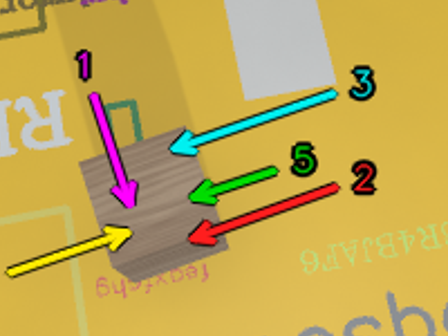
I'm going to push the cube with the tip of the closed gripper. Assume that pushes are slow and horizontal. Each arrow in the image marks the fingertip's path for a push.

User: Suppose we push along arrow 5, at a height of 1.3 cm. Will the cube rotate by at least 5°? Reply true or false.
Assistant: false
